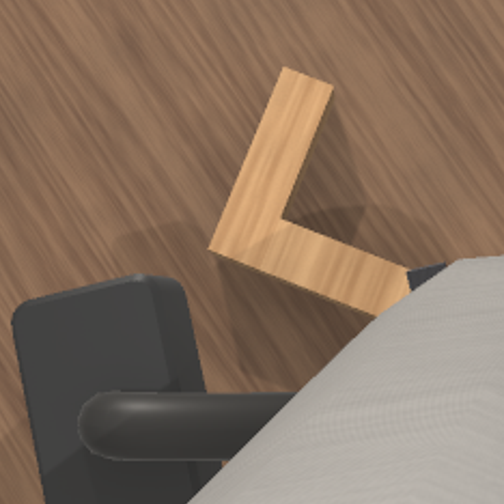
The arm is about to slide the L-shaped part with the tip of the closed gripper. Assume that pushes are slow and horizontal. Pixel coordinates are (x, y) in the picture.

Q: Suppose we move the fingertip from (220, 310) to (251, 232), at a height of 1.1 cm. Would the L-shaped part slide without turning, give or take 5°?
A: No.
